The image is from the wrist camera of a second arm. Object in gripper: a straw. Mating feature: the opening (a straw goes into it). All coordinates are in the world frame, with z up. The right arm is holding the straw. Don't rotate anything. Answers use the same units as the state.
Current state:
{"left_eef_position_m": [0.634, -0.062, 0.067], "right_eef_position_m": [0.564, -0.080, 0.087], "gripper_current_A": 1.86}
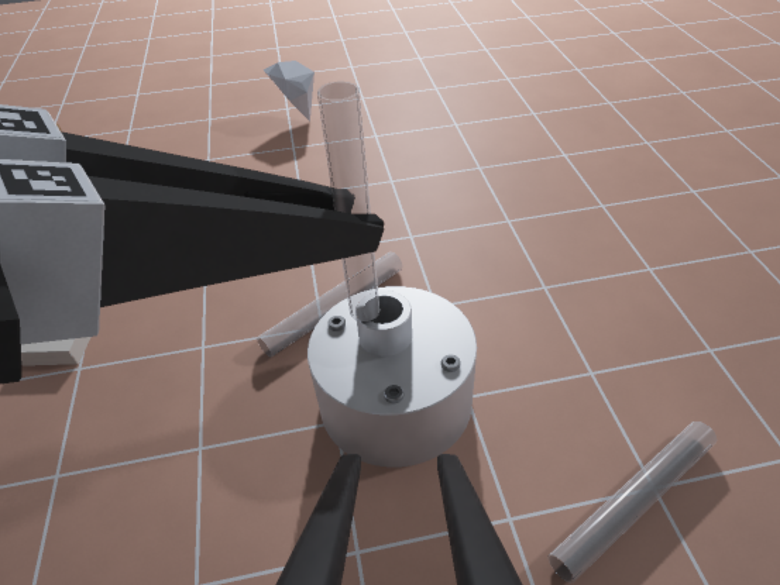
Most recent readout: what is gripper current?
1.86 A
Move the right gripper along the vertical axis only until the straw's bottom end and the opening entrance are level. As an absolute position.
[0.564, -0.080, 0.086]
